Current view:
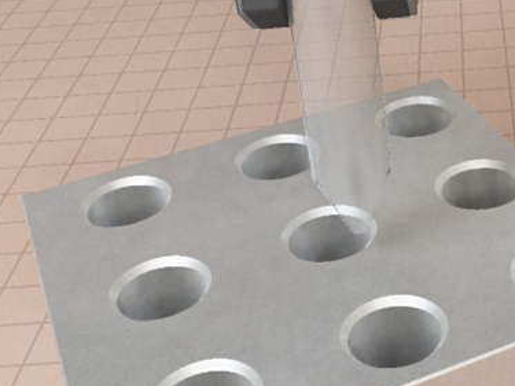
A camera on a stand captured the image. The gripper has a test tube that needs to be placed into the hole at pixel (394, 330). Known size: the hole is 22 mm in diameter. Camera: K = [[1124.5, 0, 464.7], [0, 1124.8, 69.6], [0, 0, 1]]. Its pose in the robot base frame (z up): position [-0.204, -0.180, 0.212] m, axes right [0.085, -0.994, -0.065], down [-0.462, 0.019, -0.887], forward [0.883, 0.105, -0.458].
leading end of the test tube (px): [359, 228]
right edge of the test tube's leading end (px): [369, 226]
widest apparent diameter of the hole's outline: 95 px
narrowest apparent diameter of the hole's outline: 62 px
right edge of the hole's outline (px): [440, 323]
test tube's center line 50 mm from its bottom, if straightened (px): [336, 51]
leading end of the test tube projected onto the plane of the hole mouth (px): [363, 254]
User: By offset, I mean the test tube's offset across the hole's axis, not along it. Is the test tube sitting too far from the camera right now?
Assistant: Yes
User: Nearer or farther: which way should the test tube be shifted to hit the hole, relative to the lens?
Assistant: Nearer
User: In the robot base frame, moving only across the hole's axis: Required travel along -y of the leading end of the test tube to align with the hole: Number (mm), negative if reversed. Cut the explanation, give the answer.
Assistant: +12
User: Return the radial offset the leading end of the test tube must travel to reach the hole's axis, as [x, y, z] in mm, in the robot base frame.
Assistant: [-29.1, -12.2, 0.0]
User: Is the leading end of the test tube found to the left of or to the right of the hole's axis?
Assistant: left
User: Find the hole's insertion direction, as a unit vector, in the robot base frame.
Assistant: [0.00, 0.00, -1.00]
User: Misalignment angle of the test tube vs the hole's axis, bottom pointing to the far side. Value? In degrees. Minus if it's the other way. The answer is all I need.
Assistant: 0
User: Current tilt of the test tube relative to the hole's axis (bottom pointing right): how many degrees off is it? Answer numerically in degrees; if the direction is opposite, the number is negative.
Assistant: 0
